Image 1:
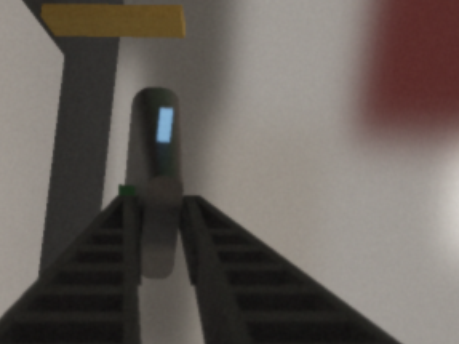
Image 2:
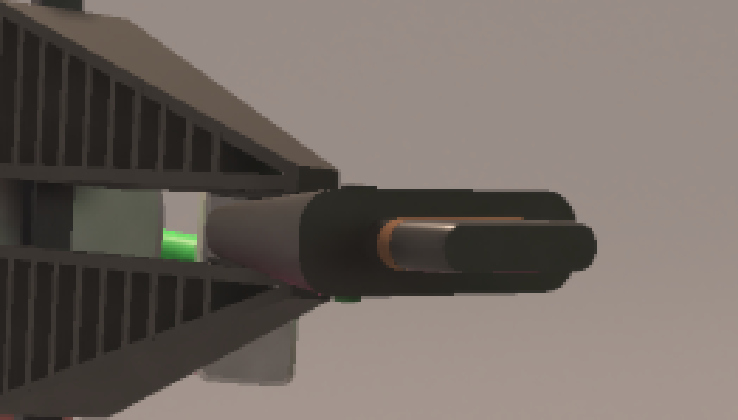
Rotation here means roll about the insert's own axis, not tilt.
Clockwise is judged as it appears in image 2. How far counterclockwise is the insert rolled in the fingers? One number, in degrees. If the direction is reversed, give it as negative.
4.7

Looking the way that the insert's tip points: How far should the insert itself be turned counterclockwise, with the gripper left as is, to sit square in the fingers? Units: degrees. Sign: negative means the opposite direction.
4.7

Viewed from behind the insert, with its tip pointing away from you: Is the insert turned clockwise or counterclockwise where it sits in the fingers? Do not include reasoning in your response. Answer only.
clockwise

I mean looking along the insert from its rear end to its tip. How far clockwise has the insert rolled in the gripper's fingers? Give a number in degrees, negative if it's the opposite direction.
4.7
